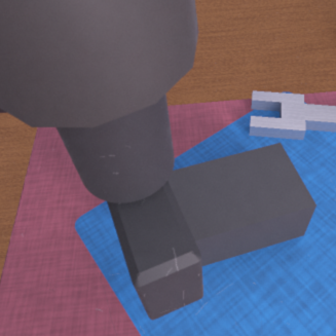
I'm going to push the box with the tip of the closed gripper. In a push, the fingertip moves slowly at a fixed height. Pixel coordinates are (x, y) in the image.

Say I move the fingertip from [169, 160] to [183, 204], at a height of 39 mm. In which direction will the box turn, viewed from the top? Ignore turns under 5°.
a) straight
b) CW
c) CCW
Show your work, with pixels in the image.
In the image, it goes mostly down.
The center of mass is at [233, 205]. Projected to the push's height, it's at [234, 197].
The push's line passes left of the center of mass.
Pushing down, left of the center of mass, turns it counterclockwise.
Answer: c
